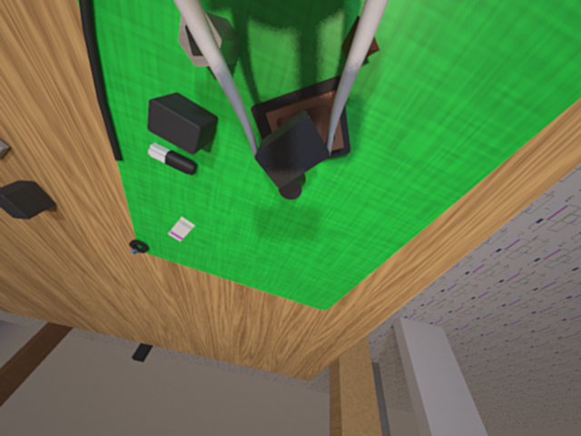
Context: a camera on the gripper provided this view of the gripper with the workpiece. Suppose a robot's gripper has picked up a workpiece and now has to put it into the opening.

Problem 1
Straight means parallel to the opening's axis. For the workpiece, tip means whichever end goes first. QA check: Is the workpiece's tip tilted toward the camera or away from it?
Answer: The tip is tilted 7.9° away from the camera.
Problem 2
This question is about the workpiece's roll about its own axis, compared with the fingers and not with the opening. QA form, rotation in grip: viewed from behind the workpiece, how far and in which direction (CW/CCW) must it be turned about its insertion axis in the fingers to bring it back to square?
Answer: 31.4° CW
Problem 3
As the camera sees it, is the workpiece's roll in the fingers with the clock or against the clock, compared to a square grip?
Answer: against the clock
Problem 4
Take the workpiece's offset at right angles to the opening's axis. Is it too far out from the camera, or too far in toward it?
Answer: Too far out from the camera, 4.7 mm.
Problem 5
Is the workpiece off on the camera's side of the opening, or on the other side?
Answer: the other side
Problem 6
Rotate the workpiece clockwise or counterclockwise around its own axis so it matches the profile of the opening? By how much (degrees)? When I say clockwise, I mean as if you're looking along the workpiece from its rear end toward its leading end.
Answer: Clockwise, 17.7°
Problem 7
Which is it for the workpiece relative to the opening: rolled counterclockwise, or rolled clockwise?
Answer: Counterclockwise
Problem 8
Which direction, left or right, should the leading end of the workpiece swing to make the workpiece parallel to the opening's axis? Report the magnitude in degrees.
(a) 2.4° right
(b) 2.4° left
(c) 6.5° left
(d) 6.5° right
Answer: d
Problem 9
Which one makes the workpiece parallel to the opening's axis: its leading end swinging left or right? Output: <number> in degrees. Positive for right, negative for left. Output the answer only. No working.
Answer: 6.5
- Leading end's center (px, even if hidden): (291, 141)
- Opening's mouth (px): (305, 130)
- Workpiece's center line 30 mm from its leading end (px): (292, 155)
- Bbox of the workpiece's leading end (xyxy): [260, 109, 322, 169]
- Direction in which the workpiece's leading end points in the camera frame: [-0.01, -0.56, 0.83]
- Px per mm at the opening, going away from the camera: 1.4
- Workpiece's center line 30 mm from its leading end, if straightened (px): (284, 160)
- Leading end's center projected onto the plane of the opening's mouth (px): (294, 133)
